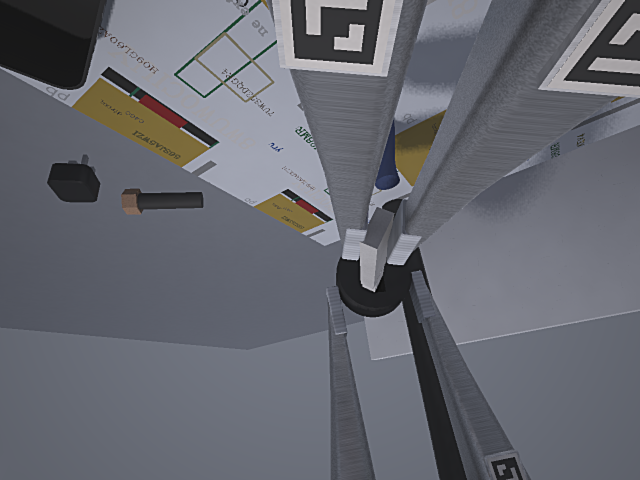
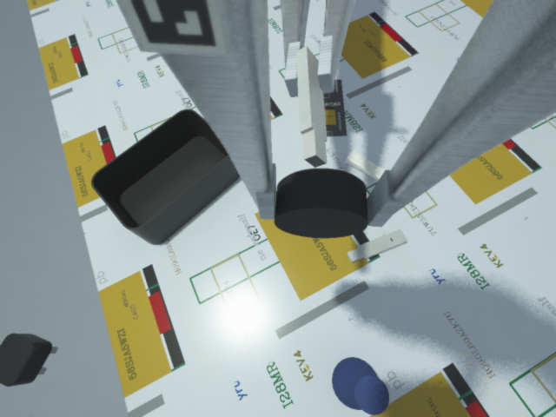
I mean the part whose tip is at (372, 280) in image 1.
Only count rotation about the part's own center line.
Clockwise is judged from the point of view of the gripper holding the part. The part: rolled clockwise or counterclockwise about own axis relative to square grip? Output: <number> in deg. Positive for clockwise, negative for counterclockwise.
20
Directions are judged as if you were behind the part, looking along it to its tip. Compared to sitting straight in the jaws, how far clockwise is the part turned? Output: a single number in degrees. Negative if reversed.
20
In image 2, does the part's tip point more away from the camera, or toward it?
toward
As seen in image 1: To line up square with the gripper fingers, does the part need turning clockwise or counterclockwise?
counterclockwise
